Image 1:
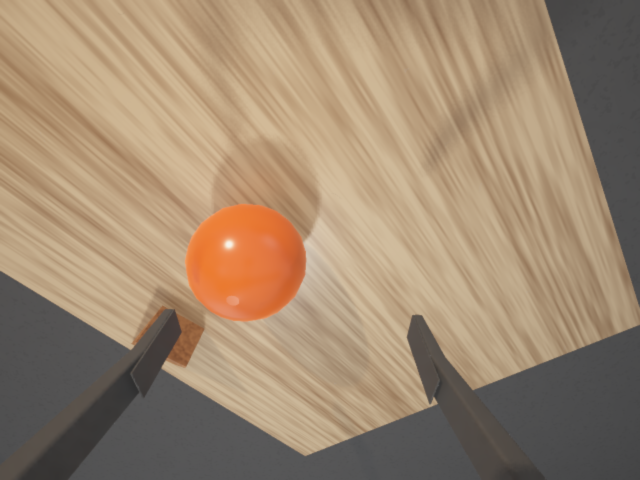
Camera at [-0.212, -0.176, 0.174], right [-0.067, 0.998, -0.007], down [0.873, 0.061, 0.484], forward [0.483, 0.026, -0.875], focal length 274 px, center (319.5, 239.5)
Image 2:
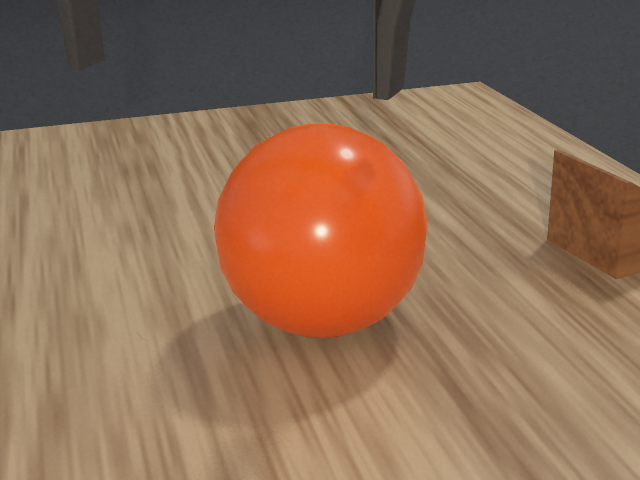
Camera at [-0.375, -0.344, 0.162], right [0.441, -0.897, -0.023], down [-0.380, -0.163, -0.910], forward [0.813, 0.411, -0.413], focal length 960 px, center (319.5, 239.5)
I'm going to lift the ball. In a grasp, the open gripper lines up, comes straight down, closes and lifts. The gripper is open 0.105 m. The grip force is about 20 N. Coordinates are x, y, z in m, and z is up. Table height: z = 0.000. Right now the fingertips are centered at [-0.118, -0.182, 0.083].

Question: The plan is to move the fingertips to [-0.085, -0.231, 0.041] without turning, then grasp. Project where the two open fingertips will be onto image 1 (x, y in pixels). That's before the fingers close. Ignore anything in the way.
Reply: [141, 306] and [304, 310]

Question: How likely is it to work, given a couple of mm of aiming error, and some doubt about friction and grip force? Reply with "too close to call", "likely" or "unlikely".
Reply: unlikely

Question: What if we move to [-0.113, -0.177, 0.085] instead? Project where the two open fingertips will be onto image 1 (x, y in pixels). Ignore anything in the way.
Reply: [190, 332] and [420, 337]

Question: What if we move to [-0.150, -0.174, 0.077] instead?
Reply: [192, 254] and [442, 260]

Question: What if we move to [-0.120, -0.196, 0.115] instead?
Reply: [95, 382] and [397, 389]

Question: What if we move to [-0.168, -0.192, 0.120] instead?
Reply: [33, 280] and [459, 291]

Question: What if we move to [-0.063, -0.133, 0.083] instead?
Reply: [287, 397] and [475, 401]

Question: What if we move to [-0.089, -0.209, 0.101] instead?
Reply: [111, 394] and [347, 400]

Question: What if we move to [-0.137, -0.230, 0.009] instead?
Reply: [151, 212] and [312, 216]
